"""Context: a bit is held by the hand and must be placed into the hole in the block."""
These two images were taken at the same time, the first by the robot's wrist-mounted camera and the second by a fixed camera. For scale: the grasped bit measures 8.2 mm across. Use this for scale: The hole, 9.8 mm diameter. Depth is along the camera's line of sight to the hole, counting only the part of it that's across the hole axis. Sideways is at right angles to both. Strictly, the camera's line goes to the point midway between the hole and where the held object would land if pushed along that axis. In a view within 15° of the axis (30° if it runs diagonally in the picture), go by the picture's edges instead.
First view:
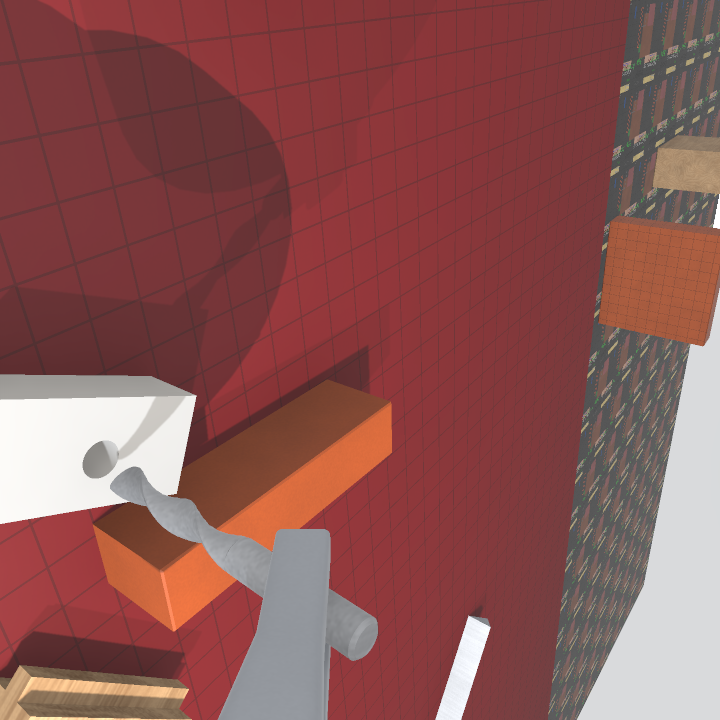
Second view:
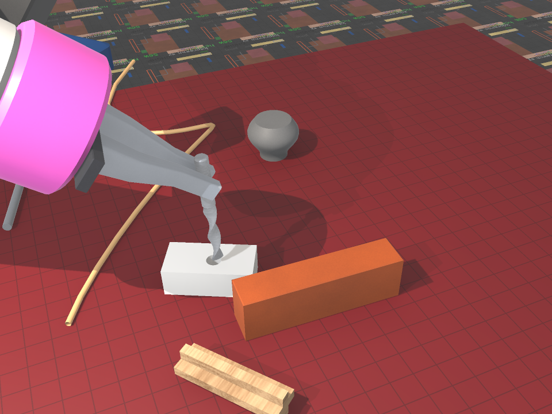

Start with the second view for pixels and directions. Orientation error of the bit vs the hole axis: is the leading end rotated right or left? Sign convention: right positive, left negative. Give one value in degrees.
2.7
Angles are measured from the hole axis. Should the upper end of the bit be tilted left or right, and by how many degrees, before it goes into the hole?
Right, 2.7 degrees
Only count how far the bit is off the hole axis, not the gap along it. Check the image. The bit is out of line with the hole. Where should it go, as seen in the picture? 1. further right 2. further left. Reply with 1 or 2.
2
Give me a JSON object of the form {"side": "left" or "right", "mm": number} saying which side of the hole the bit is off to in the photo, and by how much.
{"side": "right", "mm": 2.6}
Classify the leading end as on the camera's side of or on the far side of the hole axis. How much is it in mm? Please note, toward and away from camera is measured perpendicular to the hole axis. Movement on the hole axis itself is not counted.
Camera's side, 3.8 mm
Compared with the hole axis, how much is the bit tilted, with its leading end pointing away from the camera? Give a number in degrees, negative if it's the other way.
0.5
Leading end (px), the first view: (123, 477)
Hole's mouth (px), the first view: (101, 459)
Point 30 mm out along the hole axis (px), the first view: (179, 505)
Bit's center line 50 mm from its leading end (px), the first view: (261, 570)
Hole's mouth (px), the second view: (213, 260)
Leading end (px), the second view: (217, 257)
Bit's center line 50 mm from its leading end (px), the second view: (207, 195)
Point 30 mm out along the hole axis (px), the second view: (209, 224)
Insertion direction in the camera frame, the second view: [0.01, 0.78, 0.62]
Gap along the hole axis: 5.5 mm
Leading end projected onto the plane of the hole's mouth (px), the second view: (218, 263)
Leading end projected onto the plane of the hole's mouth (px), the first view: (110, 470)
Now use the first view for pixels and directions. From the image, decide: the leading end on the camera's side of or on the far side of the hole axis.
Far side
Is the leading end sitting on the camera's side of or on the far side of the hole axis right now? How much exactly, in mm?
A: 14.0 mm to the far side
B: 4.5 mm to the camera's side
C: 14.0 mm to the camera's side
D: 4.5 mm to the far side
D
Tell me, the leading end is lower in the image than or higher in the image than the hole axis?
Lower
